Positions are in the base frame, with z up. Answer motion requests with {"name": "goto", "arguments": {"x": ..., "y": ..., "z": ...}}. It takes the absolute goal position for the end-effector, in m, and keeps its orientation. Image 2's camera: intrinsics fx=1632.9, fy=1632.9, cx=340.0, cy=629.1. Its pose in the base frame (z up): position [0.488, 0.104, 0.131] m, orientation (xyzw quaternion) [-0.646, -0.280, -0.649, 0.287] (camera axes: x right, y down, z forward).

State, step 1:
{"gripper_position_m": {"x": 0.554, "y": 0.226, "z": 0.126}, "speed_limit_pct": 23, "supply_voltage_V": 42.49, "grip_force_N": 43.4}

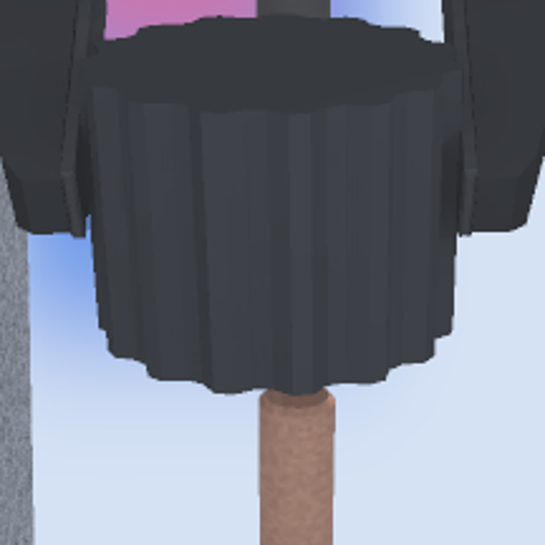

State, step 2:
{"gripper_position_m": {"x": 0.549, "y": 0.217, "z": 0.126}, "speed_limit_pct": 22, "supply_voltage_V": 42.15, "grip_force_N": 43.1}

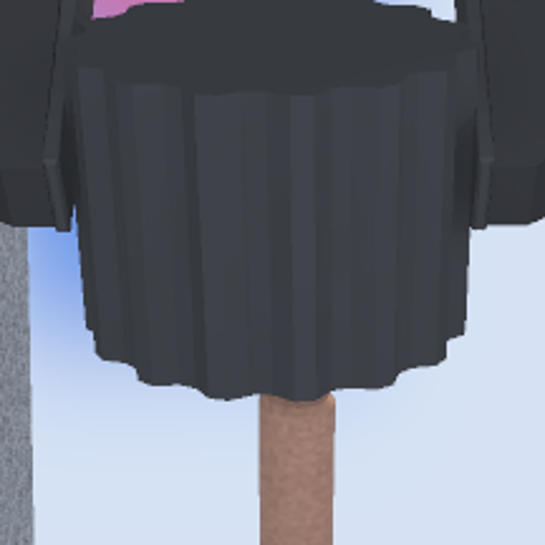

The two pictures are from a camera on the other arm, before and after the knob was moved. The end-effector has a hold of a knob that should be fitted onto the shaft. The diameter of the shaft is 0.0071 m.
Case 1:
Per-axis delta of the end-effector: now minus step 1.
{"x": -0.005, "y": -0.009, "z": 0.000}
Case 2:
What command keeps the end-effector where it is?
{"name": "goto", "arguments": {"x": 0.549, "y": 0.217, "z": 0.126}}
